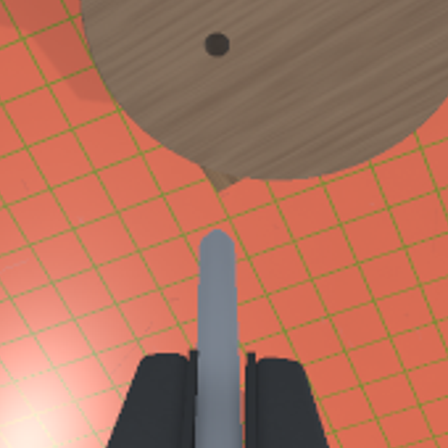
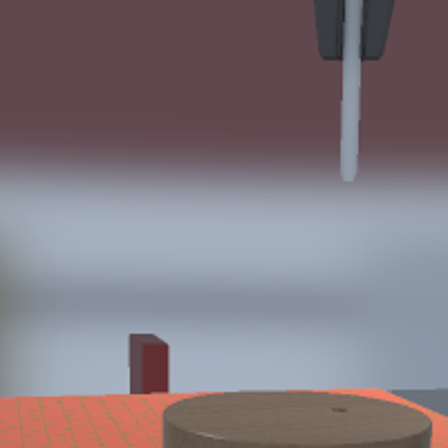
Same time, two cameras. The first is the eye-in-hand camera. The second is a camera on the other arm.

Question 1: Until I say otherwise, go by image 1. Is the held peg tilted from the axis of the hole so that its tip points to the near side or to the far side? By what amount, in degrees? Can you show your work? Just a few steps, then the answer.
If it were straight, the held peg would be seen about 31° from end-on
It's seen about 31° from end-on
Its back end leans 31 - 31 = 0°
Final answer: 0 deg

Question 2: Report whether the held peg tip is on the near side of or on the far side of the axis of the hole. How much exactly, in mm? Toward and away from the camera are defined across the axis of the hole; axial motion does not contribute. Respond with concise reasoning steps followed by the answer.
Image 1: tip at (216, 236), hole at (216, 44)
Image 2: tip at (348, 181), hole at (340, 410)
Let g be the gap along the axis, d the offset away from image 1's camera, and s the offset to the right in image 1
s ≈ 1.0 mm
In image 1 it looks 27.0 mm out along the axis: 0.35 g + 0.94 d - 0.01 s = 27.0
In image 2 it looks 67.1 mm out along the axis: 0.98 g + 0.19 d + 0.01 s = 67.1
Solving: g = 67.8 mm, d = 3.5 mm
Final answer: 3.5 mm to the far side
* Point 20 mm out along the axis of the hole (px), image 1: (215, 83)
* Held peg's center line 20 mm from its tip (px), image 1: (217, 319)
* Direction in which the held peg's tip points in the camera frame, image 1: [0.01, -0.44, 0.90]
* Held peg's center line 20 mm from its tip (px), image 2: (350, 110)
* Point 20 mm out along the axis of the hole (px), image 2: (343, 345)
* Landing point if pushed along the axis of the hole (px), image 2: (337, 407)
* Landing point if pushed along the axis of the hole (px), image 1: (221, 61)
